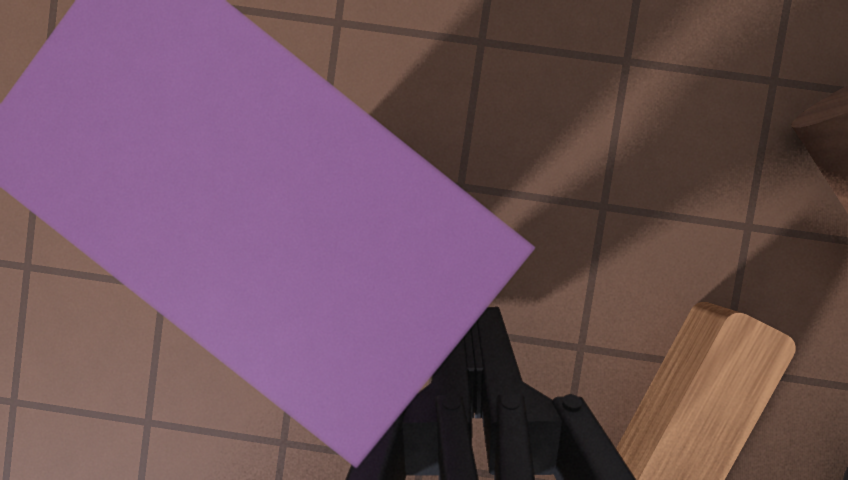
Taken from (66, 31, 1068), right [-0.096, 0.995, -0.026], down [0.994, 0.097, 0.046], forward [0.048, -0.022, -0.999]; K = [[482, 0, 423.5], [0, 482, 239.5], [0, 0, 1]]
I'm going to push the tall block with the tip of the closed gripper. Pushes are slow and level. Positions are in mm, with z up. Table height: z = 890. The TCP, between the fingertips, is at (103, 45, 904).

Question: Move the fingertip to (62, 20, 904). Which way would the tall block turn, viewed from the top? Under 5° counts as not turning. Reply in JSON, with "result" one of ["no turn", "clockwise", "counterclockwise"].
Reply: {"result": "counterclockwise"}
